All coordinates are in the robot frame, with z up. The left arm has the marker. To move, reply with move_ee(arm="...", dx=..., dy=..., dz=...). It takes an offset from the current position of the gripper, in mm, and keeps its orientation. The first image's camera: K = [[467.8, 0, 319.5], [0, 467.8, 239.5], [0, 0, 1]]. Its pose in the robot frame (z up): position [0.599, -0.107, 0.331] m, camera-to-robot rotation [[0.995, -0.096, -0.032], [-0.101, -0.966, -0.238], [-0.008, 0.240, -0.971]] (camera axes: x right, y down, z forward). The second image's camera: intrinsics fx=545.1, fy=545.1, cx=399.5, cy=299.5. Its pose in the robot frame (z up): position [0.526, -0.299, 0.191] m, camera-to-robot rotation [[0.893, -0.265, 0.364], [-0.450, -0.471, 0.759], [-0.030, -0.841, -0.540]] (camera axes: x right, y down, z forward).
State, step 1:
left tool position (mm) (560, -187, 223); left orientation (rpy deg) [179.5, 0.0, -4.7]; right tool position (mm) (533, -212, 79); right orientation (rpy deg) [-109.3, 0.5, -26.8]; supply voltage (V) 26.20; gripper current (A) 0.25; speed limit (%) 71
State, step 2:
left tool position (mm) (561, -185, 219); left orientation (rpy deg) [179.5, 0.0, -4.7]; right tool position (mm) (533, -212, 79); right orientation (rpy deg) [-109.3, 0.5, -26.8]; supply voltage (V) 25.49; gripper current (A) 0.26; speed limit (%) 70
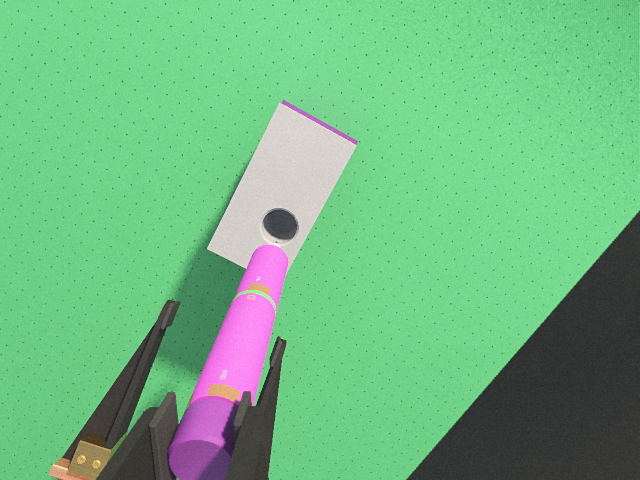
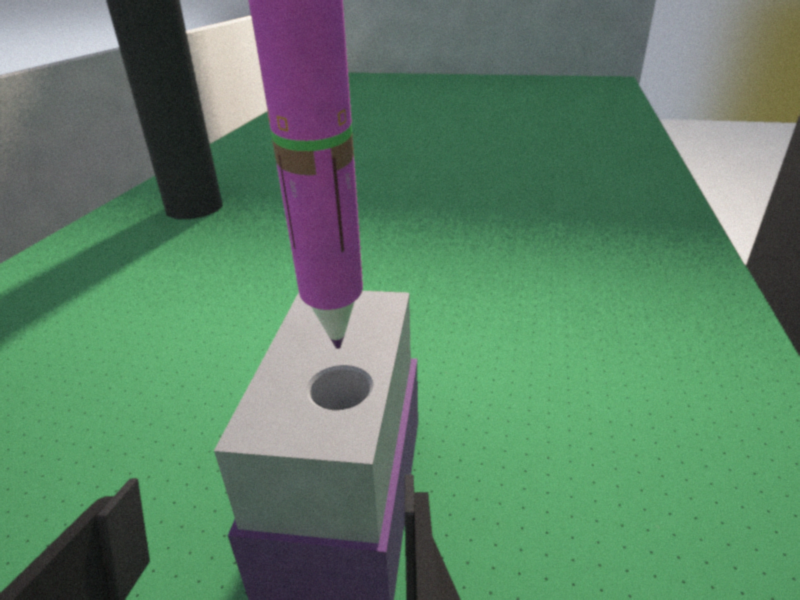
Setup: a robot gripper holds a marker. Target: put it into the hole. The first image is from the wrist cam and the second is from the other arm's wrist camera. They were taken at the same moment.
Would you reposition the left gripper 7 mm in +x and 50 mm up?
move_ee(arm="left", dx=7, dy=0, dz=50)
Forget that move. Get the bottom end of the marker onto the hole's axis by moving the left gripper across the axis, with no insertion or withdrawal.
move_ee(arm="left", dx=0, dy=4, dz=0)
